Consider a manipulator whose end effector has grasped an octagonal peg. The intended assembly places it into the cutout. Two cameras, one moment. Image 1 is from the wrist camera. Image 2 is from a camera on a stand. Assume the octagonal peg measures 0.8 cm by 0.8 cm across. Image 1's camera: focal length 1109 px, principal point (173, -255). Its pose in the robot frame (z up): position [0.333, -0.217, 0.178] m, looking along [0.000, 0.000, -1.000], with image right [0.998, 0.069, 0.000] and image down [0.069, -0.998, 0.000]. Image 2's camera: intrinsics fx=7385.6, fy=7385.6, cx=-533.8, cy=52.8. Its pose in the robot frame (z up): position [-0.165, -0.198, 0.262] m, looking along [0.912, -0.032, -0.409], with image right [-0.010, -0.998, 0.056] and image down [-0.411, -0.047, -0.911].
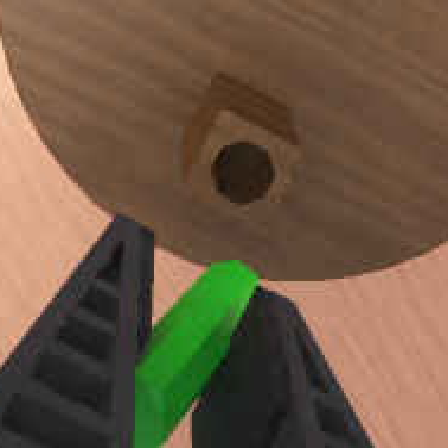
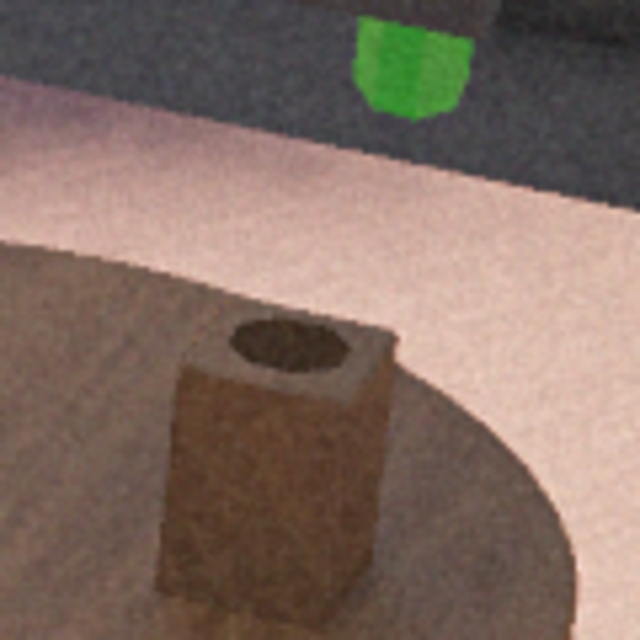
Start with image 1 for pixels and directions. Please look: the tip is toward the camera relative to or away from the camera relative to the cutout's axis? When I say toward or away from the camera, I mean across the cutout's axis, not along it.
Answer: Away
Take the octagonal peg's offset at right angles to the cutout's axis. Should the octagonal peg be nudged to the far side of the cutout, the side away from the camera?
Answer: No
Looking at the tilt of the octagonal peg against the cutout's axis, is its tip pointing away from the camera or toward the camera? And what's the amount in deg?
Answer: Away, 8°
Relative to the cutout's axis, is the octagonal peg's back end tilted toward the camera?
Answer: Yes
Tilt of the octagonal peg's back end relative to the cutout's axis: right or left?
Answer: Left
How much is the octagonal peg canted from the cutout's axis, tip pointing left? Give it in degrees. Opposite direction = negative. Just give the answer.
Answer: -20
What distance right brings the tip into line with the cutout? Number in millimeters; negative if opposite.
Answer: 3.6
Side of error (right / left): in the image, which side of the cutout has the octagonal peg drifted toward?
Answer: Left
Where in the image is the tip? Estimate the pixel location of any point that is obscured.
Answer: (233, 292)
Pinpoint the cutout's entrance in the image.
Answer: (242, 172)
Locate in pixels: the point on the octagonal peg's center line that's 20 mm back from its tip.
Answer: (178, 357)
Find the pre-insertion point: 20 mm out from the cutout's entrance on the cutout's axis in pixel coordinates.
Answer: (252, 230)
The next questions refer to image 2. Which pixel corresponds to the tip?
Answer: (410, 82)
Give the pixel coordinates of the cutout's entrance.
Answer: (290, 345)
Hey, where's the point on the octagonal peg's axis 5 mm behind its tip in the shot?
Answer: (415, 36)
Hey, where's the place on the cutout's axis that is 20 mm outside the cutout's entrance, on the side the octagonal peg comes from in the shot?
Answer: (316, 111)
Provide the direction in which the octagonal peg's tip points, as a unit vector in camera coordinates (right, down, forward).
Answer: [0.01, 0.70, 0.71]
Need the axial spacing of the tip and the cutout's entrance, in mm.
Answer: 23.8 mm
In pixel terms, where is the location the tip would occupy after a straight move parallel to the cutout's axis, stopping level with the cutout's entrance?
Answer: (376, 362)
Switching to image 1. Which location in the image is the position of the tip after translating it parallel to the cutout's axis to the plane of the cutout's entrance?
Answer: (224, 214)
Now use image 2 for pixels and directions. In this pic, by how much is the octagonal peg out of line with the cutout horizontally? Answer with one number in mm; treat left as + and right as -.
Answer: -6.8 mm
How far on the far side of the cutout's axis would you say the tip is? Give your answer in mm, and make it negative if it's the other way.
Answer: -1.2
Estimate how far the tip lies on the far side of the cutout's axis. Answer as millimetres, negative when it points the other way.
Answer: -1.2
